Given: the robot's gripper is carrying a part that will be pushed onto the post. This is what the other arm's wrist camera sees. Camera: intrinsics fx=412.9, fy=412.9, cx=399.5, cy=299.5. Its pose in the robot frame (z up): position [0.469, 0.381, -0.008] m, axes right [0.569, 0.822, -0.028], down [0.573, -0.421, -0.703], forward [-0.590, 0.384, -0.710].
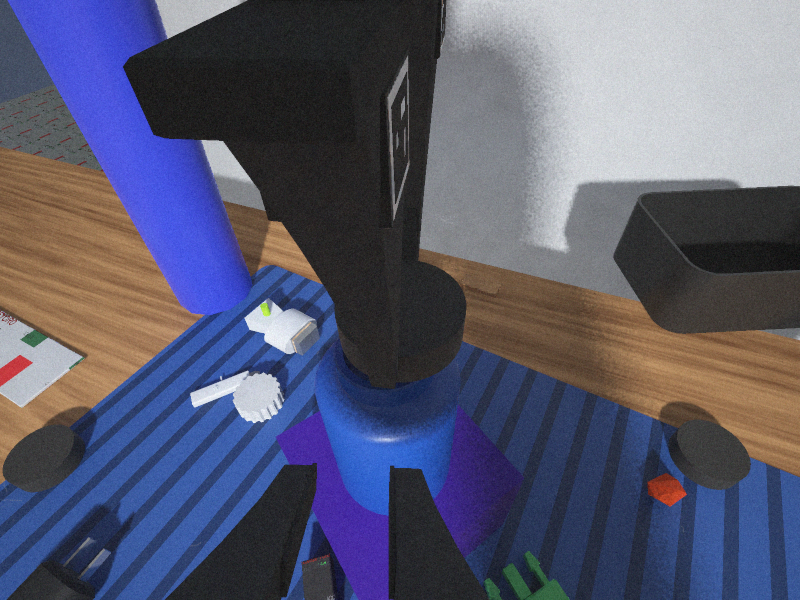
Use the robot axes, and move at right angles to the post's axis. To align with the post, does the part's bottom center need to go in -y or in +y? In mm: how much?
-y, 5.0 mm
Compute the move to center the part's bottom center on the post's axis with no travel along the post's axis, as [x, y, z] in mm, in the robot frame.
[-3.2, -5.0, 0.0]
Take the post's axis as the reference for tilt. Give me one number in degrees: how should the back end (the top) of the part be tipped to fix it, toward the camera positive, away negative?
-2°
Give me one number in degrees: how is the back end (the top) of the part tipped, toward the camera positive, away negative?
+2°
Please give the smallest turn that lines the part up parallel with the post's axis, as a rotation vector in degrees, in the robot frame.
[-1, -1, 0]
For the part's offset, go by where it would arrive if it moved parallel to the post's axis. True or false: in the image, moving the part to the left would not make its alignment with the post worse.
True
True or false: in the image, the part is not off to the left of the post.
True
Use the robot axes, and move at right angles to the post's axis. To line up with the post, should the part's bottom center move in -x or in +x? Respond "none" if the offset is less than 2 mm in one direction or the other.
-x
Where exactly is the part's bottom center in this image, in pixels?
(401, 330)
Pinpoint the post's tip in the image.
(385, 347)
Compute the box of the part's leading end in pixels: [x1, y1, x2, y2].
[340, 287, 462, 383]
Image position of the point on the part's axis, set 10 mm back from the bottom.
(400, 310)
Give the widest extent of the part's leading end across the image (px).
123 px
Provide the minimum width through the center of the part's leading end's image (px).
95 px
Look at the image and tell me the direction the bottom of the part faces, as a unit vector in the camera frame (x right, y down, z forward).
[0.03, 0.68, 0.73]
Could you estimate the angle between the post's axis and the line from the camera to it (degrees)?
38°
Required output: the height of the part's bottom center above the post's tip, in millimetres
8.6 mm
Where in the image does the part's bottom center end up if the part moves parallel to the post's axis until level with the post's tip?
(401, 346)
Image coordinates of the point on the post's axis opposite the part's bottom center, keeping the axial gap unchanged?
(383, 331)
